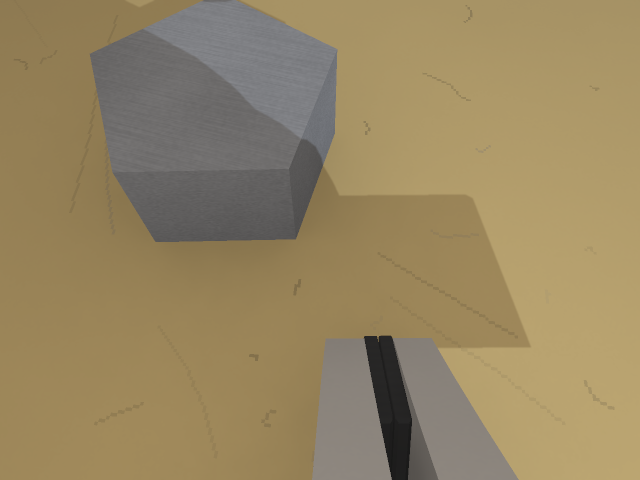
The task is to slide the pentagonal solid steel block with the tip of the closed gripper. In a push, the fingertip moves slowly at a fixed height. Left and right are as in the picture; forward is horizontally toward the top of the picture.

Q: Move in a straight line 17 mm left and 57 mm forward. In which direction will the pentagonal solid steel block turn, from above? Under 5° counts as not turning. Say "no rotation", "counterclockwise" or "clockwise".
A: counterclockwise

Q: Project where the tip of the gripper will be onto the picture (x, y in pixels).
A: (291, 122)

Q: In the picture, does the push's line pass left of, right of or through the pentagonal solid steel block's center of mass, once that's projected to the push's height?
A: Right of it
